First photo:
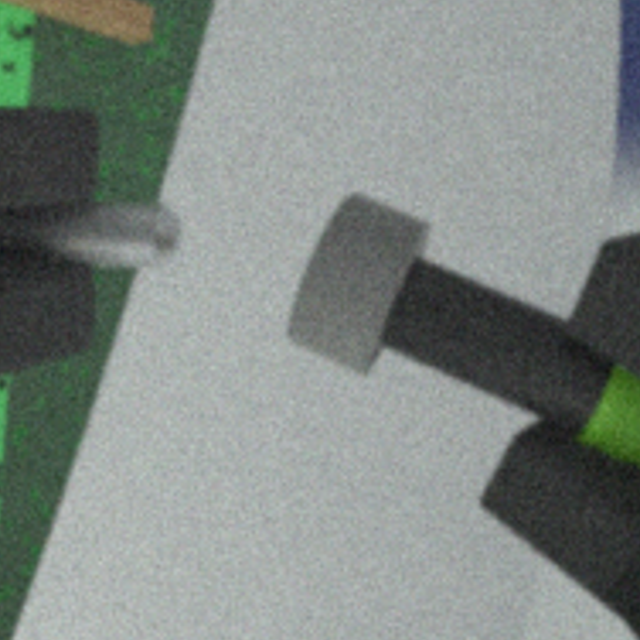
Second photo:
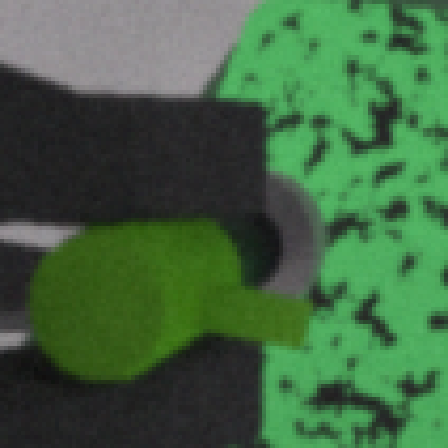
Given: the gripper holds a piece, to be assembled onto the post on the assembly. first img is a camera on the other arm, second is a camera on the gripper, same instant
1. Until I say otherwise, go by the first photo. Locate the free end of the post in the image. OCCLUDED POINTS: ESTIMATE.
(177, 237)

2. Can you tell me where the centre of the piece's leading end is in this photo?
(323, 267)

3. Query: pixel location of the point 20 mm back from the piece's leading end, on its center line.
(510, 350)

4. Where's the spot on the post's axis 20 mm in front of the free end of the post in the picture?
(384, 247)

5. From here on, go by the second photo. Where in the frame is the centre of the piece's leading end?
(256, 240)

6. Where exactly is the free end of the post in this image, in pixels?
(237, 238)

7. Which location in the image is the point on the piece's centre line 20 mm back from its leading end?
(208, 260)

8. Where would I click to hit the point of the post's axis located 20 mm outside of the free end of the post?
(241, 202)

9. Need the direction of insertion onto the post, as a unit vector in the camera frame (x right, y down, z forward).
[0.04, 0.23, 0.97]

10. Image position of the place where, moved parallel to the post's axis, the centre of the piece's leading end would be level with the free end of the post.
(252, 261)

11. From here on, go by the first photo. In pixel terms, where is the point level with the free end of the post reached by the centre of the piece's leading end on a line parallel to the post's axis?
(181, 259)

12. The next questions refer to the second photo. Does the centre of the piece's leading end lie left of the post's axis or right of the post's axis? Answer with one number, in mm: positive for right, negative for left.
1.7

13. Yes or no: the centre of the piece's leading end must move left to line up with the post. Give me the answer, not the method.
yes

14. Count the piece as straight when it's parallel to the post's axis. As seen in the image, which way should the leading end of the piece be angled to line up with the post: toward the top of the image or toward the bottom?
bottom

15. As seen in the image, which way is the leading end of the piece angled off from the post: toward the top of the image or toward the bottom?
top

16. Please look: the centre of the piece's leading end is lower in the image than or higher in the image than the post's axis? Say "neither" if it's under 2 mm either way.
lower

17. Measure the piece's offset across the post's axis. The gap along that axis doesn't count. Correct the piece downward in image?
No

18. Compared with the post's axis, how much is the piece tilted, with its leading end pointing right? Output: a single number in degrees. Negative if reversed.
14

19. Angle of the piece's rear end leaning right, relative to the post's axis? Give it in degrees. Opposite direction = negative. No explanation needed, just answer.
-14
